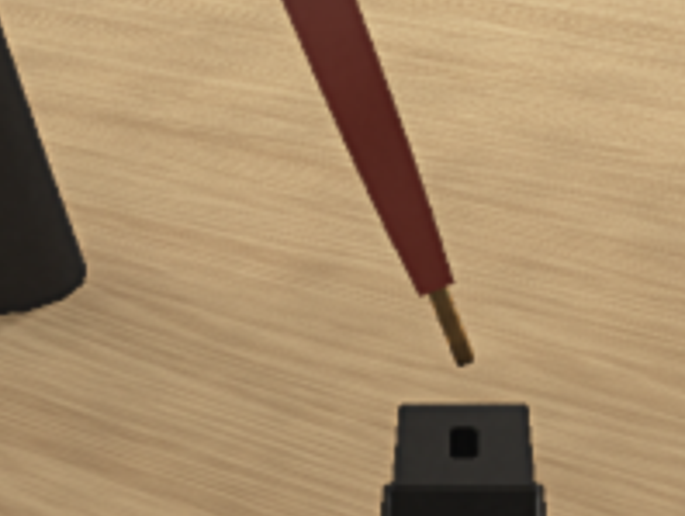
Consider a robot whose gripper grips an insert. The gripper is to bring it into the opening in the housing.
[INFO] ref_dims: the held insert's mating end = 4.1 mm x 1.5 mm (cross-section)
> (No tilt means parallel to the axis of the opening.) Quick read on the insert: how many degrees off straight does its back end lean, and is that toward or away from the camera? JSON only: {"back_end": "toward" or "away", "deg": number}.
{"back_end": "toward", "deg": 7}
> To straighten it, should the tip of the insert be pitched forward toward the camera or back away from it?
The tip should be pitched forward toward the camera.
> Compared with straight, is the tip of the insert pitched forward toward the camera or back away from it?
The tip is pitched back away from the camera.
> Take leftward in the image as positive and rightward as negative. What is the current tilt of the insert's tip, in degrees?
-19°
